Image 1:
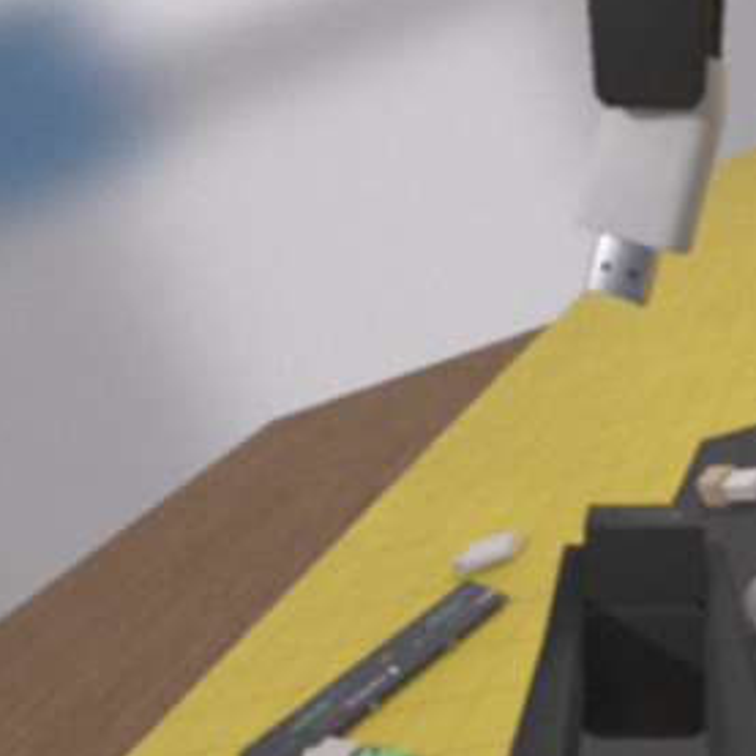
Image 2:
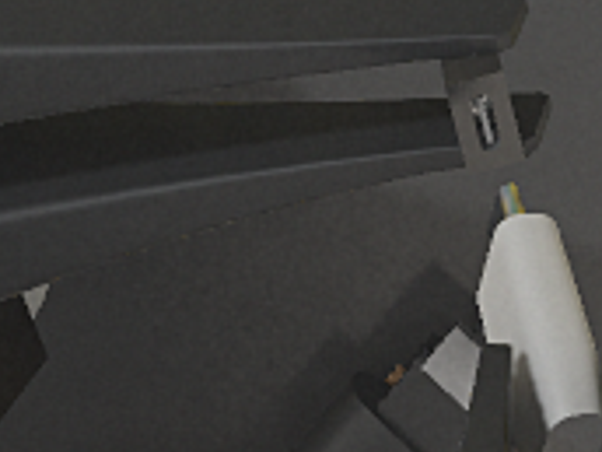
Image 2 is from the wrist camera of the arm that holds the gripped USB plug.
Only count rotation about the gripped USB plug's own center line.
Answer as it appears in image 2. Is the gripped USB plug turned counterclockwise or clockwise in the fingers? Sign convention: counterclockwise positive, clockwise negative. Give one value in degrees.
-12.4
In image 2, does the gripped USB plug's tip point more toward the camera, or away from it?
Away
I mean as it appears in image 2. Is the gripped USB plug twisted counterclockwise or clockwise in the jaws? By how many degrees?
Clockwise, 12.4°
